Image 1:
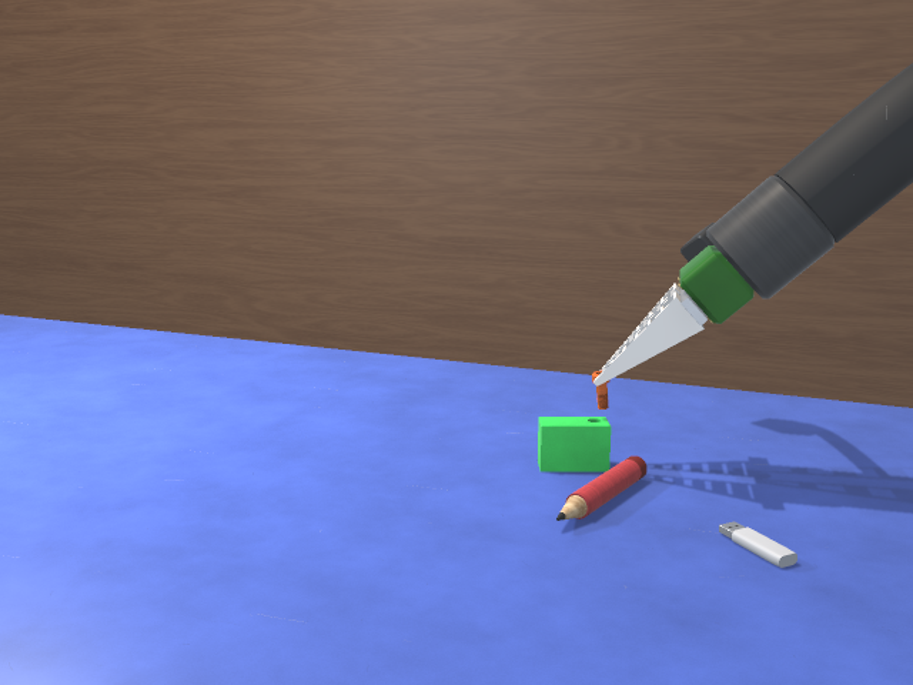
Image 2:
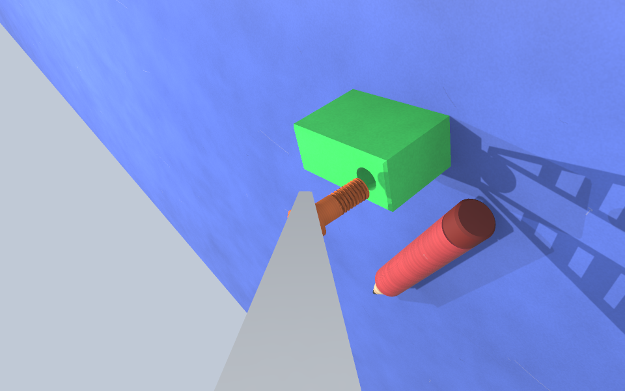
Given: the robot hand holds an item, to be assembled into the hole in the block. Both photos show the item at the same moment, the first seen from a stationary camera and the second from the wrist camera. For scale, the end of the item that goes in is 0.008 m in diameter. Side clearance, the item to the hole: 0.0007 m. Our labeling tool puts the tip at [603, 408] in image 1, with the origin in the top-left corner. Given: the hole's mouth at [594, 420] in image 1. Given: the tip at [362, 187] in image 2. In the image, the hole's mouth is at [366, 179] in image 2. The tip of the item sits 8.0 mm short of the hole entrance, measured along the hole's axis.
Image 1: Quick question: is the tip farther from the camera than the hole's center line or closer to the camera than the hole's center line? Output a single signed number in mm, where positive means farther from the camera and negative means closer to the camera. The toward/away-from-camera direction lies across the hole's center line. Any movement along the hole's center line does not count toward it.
+5.1
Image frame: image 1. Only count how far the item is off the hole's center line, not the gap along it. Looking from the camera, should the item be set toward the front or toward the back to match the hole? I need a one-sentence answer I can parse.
It should be set toward the front.
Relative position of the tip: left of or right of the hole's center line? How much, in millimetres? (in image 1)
Right, 5.8 mm
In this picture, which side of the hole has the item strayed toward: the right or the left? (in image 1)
It has strayed toward the right.
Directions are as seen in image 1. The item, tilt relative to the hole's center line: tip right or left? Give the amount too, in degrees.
Right, 6.4 deg
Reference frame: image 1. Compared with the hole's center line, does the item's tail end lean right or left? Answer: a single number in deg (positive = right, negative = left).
-6.4
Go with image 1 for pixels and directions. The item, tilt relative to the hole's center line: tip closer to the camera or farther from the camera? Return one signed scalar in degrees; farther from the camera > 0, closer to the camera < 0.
+3.4
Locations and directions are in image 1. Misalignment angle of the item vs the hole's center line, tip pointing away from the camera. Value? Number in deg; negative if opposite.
+3.4
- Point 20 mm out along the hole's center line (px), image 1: [595, 393]
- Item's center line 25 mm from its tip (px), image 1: [600, 374]
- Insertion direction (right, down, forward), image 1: [0.00, 0.97, 0.23]
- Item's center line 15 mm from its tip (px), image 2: [325, 211]
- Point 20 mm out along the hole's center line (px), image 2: [324, 209]
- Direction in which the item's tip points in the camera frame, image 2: [0.80, -0.50, 0.33]
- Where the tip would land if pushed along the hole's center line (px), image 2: [378, 175]
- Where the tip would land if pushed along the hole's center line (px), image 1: [602, 418]
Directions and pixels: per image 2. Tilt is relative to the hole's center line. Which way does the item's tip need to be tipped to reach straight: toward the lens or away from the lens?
Away from the lens, by 6.5°.
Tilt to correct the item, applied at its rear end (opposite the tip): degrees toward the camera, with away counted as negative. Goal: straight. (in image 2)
6.5°
